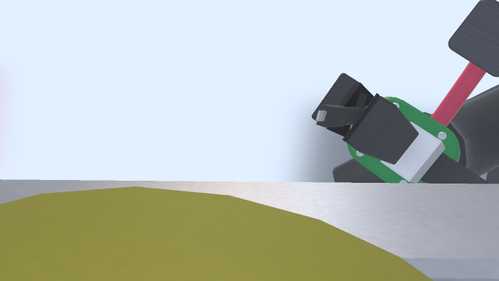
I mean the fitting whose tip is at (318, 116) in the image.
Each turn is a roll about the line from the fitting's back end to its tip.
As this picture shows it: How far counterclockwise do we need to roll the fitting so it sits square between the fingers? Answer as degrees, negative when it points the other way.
-17
